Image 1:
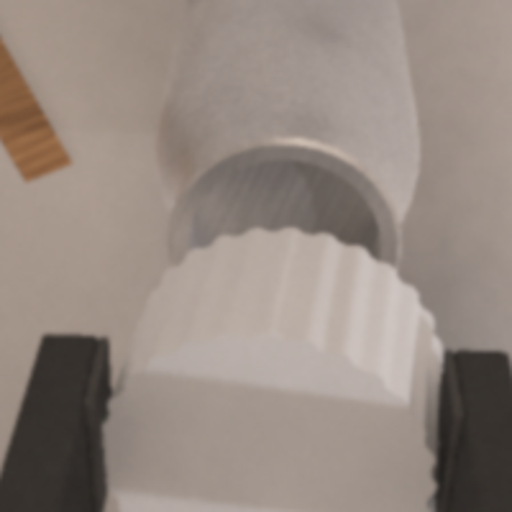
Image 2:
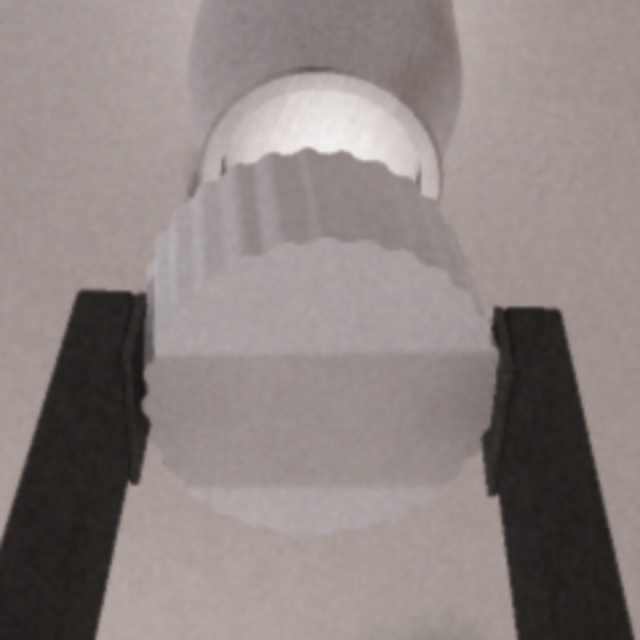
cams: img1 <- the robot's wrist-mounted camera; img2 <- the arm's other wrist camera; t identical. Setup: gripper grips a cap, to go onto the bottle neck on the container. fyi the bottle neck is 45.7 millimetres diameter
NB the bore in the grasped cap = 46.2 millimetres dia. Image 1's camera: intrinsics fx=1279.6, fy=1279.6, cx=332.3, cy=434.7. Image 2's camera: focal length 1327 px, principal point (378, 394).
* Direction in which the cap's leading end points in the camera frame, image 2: [-0.13, -0.57, 0.81]
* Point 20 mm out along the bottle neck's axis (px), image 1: (283, 302)
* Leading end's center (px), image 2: (307, 295)
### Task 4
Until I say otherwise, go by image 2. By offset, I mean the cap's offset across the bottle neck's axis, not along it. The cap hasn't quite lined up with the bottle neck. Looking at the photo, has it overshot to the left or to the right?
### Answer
It has overshot to the left.
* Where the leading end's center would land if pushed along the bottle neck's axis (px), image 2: (313, 182)
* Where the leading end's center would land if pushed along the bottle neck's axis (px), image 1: (292, 250)
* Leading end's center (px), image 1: (289, 360)
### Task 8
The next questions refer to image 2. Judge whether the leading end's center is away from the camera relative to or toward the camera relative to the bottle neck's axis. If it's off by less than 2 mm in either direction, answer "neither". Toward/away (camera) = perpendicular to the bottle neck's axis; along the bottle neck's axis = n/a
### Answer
neither
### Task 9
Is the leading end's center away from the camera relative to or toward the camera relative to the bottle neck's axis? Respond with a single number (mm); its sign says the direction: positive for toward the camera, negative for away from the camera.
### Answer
0.2
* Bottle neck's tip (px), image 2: (321, 183)
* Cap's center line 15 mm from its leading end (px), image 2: (316, 345)
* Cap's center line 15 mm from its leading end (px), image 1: (278, 415)
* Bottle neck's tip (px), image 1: (285, 249)
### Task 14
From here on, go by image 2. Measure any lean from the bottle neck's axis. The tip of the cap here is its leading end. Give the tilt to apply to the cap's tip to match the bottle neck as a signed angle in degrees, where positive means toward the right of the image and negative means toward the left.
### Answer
+6°
